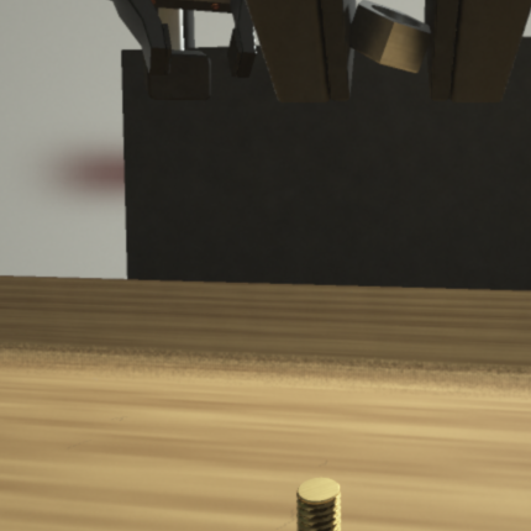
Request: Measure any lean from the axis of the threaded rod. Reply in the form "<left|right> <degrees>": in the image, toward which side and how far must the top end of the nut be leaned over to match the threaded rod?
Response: left 19

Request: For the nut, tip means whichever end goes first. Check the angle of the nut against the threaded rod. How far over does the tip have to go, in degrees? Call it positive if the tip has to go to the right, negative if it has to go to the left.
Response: +19°

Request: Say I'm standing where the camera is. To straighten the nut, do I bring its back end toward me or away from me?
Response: Away

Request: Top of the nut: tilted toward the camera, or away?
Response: Toward

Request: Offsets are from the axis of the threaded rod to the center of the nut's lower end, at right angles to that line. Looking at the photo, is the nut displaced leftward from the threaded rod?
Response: No

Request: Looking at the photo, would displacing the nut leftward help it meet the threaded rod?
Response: Yes

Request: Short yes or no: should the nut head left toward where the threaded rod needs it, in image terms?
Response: Yes

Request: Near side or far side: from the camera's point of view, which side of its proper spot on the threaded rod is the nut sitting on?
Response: Near side
